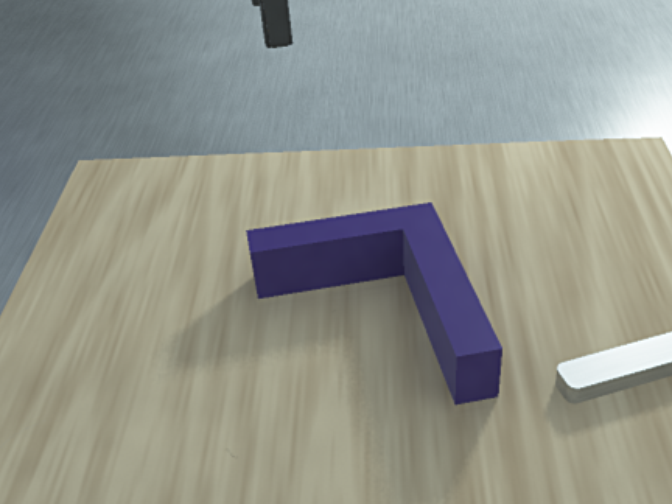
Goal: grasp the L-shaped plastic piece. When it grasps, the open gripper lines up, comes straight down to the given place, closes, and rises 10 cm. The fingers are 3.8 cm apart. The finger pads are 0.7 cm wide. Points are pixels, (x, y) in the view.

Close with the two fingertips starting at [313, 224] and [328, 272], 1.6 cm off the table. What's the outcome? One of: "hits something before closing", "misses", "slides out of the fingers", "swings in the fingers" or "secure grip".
secure grip
